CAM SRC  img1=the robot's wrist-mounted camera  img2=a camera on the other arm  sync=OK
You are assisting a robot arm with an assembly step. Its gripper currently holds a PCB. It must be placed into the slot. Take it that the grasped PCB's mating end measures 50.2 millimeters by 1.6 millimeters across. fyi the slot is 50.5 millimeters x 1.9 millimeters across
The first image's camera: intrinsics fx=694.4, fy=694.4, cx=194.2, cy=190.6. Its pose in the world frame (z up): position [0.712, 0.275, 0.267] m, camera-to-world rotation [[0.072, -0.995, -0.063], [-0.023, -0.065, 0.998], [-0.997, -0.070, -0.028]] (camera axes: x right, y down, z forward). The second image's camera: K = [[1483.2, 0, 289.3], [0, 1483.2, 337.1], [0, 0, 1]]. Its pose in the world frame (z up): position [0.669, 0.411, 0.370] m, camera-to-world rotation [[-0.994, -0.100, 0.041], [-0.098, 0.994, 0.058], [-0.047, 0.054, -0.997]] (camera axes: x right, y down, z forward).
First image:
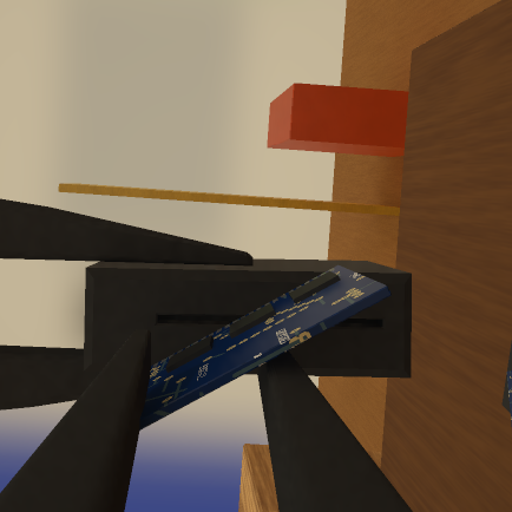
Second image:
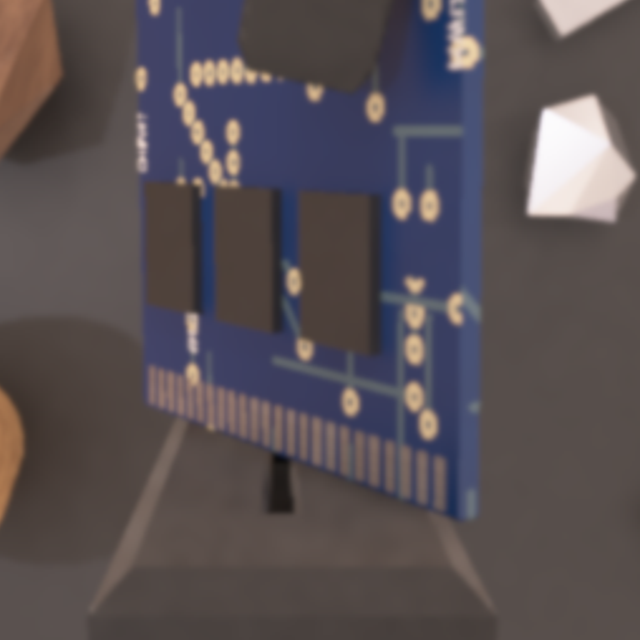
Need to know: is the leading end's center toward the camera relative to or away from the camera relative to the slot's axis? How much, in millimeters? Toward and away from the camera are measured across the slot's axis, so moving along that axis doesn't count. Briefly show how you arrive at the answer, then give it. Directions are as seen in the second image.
Leading end at (281, 452), slot at (281, 448)
Gap along the axis ≈ 0.9 mm
Pushed straight in, it lands at (281, 462)
Its miss has a component of 14.4 px toward the camera
Scale that way ≈ 2.16 px/mm
Offset = 14.4 / 2.16 = 6.7 mm
So: 6.7 mm toward
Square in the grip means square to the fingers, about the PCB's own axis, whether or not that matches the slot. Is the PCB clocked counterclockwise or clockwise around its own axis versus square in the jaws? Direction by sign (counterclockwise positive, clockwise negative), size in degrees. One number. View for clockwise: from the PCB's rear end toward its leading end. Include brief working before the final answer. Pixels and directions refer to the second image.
Across its leading end, its midline runs from (273, 453) to (290, 451)
Square in the fingers, that would run from (271, 452) to (291, 452)
So it's rolled about 30° counterclockwise
So: 30
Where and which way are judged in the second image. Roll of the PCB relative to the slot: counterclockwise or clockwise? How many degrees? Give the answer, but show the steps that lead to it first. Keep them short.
Across its leading end, its midline runs from (273, 453) to (290, 451)
Matched to the slot, that would run from (271, 452) to (291, 452)
So it's rolled about 30° counterclockwise
So: 30° counterclockwise
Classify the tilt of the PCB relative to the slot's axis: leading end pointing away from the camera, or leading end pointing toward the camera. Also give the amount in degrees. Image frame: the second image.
2° away
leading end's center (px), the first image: (240, 321)
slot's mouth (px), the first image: (270, 321)
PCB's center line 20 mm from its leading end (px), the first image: (241, 336)
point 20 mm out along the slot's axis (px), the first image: (279, 337)
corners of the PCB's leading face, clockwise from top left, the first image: (142, 370), (335, 266), (339, 272), (145, 377)
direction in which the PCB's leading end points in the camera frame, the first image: [0.05, 0.04, 1.00]
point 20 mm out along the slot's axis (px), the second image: (280, 213)
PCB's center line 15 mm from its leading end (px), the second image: (280, 267)
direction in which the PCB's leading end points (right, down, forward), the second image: [0.01, 0.99, 0.14]
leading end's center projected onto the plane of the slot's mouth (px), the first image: (240, 321)
